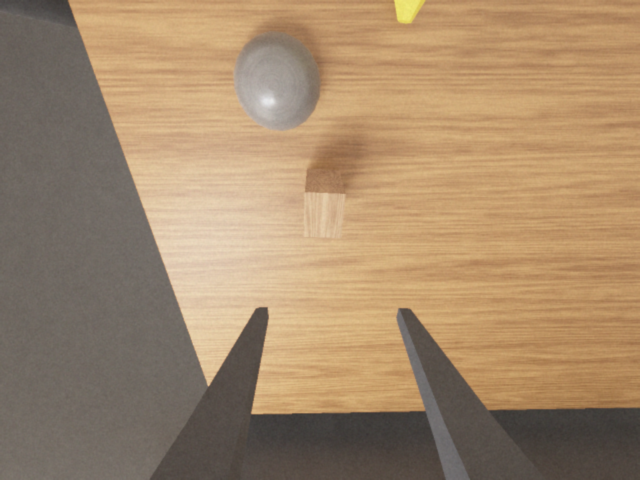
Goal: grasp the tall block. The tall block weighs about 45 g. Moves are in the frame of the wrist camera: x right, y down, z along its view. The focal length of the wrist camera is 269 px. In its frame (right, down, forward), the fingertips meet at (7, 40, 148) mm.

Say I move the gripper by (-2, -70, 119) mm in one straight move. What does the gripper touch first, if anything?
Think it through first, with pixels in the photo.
Path of the gripper's tip: (333, 312) to (325, 209)
Height above the table: 148 mm to 10 mm
Nothing is in the way.
Answer: Nothing
